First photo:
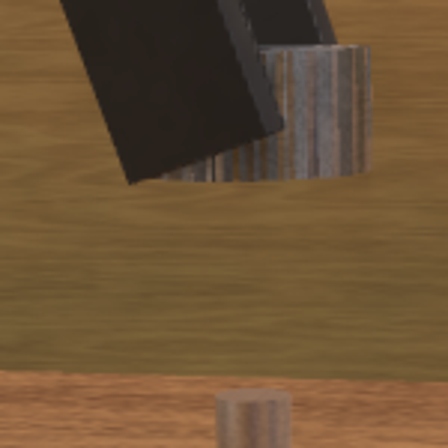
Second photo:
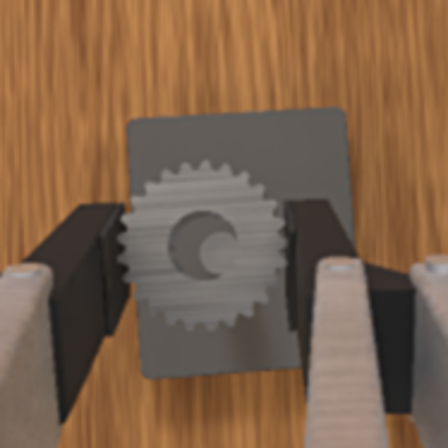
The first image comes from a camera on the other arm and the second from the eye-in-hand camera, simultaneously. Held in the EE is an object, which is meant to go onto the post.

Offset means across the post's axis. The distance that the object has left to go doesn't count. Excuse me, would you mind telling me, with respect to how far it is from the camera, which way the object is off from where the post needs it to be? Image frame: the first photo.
Too far from the camera

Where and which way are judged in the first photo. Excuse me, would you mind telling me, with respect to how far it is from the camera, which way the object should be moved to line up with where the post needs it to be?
Nearer the camera

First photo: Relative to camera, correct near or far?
Near

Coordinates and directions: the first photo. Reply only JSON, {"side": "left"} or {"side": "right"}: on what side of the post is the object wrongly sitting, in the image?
{"side": "right"}
